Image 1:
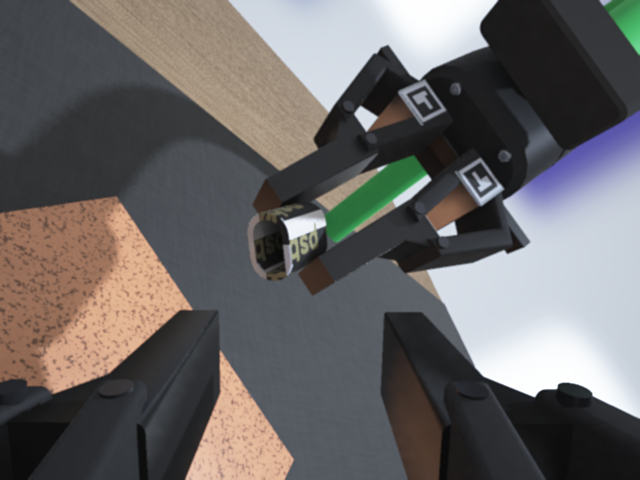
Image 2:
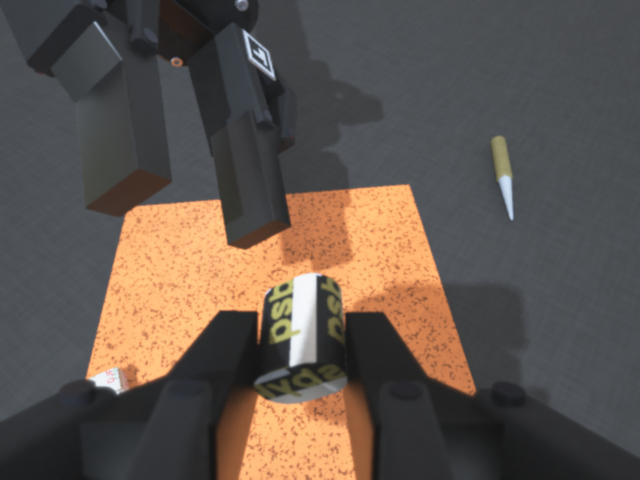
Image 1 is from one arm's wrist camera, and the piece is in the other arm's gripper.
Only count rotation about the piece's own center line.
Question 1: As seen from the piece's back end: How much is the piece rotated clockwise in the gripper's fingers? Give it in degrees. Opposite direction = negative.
-32.0
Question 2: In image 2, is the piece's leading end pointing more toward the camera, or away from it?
Away
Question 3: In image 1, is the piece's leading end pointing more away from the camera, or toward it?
Toward
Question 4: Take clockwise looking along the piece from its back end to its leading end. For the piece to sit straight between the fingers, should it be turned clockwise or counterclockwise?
Clockwise
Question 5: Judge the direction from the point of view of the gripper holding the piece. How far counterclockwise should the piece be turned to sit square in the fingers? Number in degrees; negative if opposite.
-32.0
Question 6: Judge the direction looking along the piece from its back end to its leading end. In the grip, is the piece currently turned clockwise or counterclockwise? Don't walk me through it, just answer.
Counterclockwise
